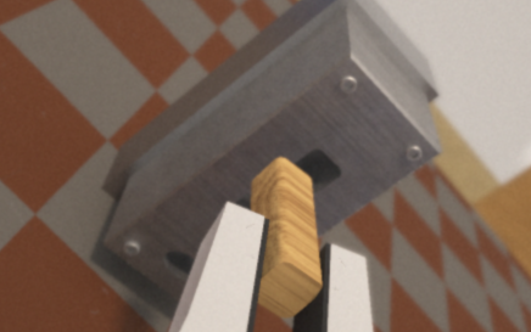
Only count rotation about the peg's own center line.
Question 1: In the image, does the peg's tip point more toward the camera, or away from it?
Away

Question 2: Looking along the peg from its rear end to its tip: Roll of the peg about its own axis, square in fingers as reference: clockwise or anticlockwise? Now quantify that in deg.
Clockwise, 17 degrees
